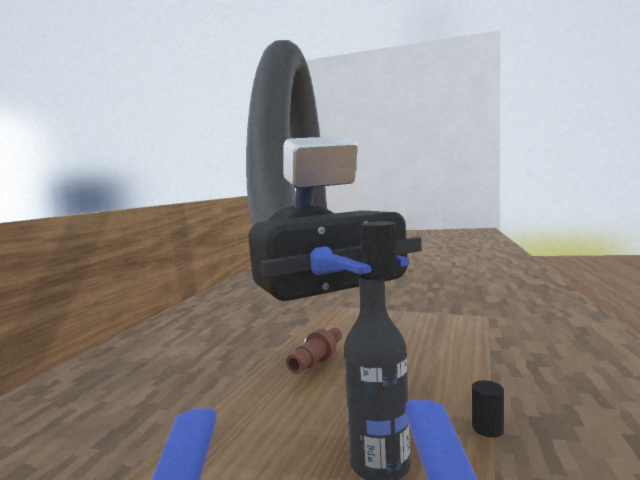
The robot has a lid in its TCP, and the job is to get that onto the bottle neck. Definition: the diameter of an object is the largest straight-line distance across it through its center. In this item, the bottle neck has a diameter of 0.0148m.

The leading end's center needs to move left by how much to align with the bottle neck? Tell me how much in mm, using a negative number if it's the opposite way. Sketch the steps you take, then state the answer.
Leading end at (379, 274), bottle neck at (371, 276)
Gap along the axis ≈ 0.7 mm
Pushed straight on, it lands at (379, 275)
Its miss has a component of 8.0 px right
Scale that way ≈ 1.73 px/mm
Offset = 8.0 / 1.73 = 4.6 mm
Answer: 4.6
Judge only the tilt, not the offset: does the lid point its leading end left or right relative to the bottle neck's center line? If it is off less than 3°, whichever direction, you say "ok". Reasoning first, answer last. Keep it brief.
Leading end at (379, 274)
20 mm back along its center line: (378, 240)
If it were straight, that would be at (377, 240)
The difference has a component of 0.5 px right
At about 1.76 px/mm, that's 0.5 / 1.76 = 0.3 mm
Its rear end leans asin(0.3 / 20) = 1° that way, so its leading end points left
Answer: ok
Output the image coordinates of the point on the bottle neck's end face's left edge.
(358, 276)
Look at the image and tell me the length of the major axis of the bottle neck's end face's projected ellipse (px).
26
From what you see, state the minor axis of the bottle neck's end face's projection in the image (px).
6
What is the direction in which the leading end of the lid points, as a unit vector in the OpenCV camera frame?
[0.05, 0.99, 0.15]
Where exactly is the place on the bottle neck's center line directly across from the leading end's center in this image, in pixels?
(371, 275)
